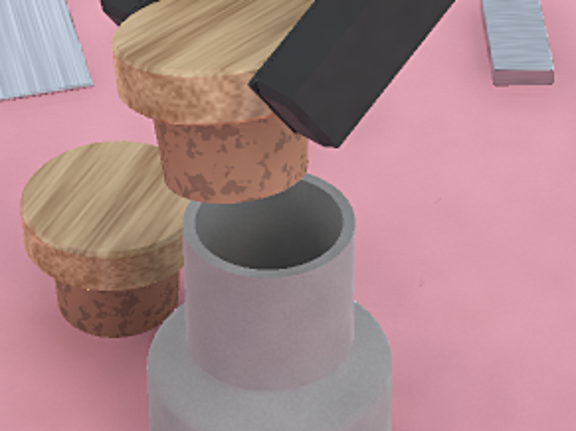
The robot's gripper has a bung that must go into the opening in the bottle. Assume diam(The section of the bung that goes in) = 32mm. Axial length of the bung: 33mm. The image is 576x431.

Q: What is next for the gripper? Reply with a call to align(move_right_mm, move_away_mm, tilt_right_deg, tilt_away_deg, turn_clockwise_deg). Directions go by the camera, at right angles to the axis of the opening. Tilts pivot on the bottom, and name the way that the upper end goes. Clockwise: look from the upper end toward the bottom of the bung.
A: align(6.9, 19.0, 5, -12, 0)

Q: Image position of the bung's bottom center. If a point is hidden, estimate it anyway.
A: [236, 170]

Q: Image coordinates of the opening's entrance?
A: [269, 221]

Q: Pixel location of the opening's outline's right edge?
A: [343, 220]

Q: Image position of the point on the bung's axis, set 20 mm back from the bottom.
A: [226, 82]

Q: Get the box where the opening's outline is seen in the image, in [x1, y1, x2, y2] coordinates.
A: [194, 175, 343, 269]

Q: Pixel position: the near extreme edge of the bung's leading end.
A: [234, 203]

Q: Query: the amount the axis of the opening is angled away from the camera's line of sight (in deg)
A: 51

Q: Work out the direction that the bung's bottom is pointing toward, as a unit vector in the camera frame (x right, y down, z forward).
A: [0.08, 0.94, 0.33]

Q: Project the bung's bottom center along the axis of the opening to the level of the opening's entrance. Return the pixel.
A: [238, 278]

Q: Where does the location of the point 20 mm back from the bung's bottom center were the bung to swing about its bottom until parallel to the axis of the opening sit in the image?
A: [235, 92]

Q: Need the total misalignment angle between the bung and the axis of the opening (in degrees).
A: 13
